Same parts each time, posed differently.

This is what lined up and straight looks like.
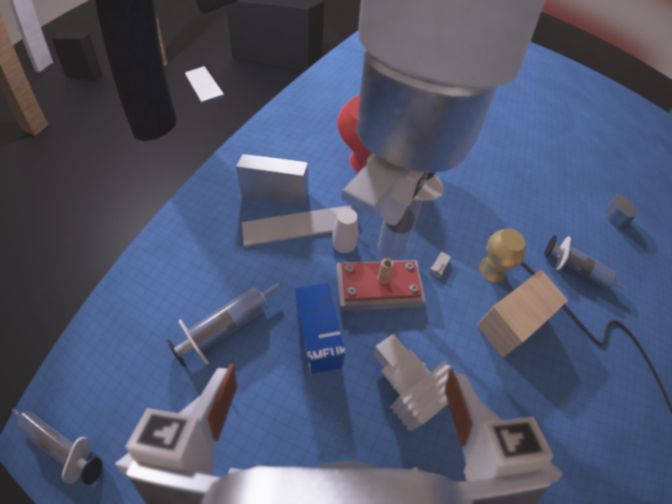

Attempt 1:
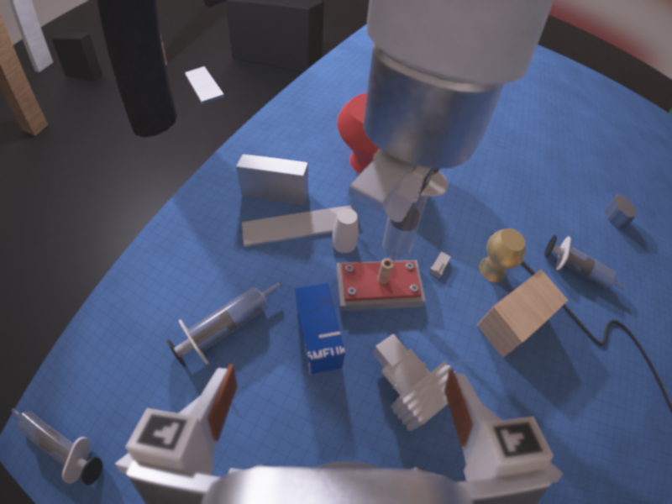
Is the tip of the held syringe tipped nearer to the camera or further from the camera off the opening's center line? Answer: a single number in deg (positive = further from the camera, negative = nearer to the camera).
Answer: -1
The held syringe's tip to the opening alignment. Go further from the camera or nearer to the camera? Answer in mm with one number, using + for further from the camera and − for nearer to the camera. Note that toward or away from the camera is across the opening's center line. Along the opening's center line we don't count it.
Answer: 0
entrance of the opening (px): (387, 263)
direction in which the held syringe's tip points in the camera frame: [-0.05, 0.58, 0.81]

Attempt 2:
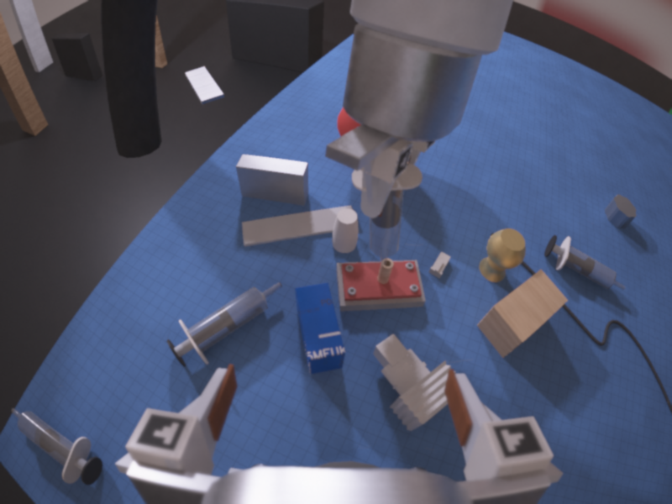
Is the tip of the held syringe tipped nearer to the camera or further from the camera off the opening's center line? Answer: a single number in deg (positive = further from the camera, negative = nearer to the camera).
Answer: -1
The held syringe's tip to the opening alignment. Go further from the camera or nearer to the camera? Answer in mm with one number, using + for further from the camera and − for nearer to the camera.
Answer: +3
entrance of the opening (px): (387, 263)
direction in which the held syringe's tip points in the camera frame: [0.06, 0.61, 0.79]

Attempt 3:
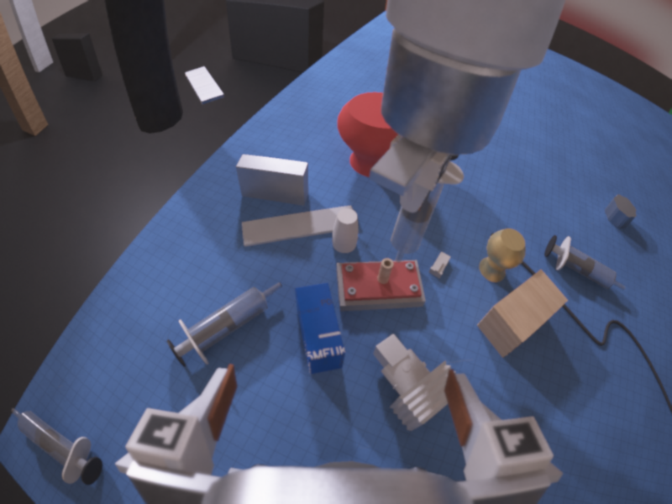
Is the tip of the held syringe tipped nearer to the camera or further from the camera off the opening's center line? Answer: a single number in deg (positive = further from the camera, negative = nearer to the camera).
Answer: -7
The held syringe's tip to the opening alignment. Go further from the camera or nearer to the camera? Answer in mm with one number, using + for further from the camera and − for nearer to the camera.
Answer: +2
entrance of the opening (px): (387, 263)
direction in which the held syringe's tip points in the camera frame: [-0.13, 0.64, 0.75]

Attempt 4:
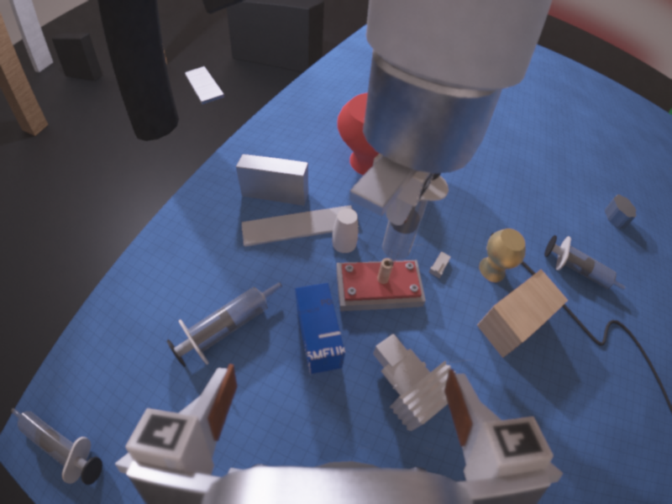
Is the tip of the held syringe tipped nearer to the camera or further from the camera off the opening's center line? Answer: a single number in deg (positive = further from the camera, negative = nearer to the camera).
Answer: 0
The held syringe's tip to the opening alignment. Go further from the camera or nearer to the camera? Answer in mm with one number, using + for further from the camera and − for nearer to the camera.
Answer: -1
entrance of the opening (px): (387, 263)
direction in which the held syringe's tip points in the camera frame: [-0.06, 0.56, 0.83]

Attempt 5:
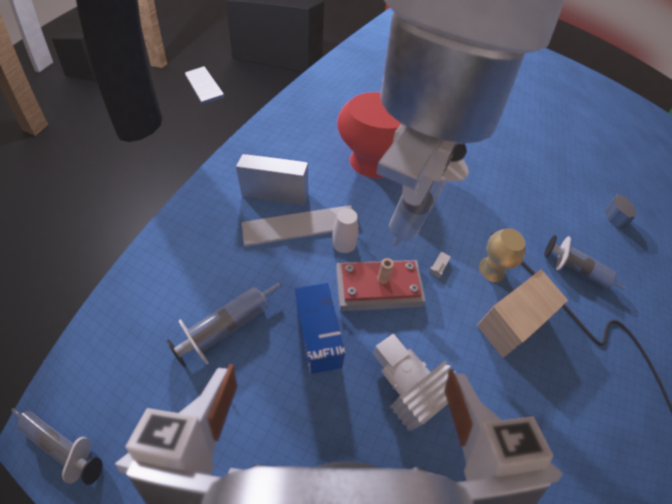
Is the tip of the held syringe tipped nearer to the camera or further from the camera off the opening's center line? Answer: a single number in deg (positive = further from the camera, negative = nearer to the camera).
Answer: +2
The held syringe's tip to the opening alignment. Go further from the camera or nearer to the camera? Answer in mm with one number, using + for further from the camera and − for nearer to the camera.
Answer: -5
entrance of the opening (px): (387, 263)
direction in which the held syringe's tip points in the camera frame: [-0.15, 0.50, 0.85]

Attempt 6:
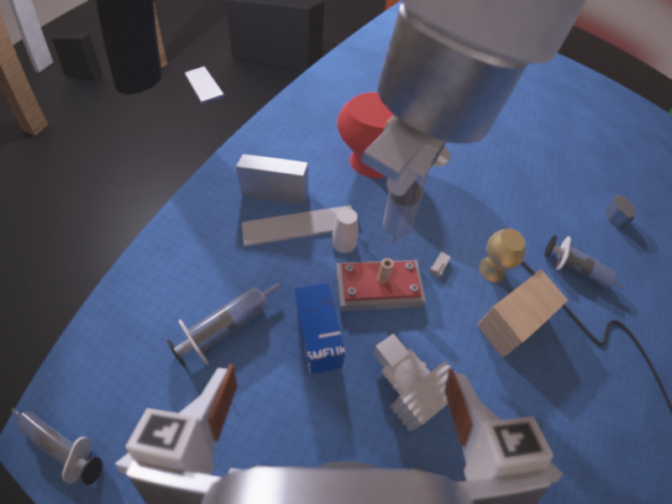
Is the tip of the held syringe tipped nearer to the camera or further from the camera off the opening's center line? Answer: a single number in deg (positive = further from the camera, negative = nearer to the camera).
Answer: -1
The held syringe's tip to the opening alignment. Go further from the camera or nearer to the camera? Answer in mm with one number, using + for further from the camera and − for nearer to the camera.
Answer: -4
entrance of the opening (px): (387, 263)
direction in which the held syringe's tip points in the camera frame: [-0.04, 0.58, 0.81]

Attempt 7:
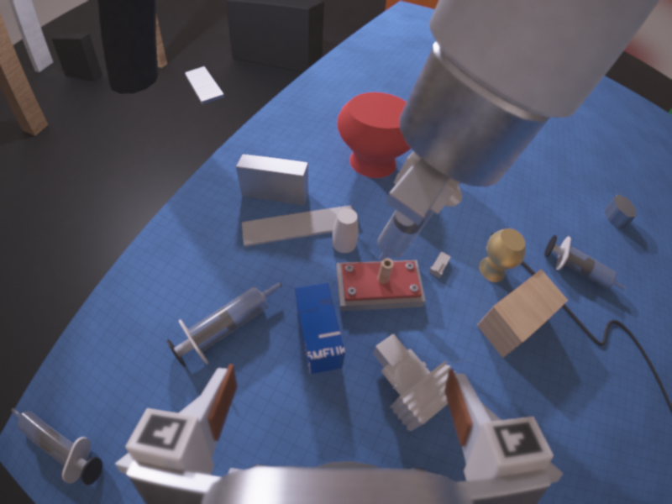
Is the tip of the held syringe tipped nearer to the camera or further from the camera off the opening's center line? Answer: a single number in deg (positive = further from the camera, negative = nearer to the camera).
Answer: +1
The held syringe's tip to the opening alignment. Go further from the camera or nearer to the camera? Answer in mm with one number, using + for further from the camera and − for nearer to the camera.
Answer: +3
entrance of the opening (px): (387, 263)
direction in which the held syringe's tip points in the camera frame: [-0.24, 0.49, 0.84]
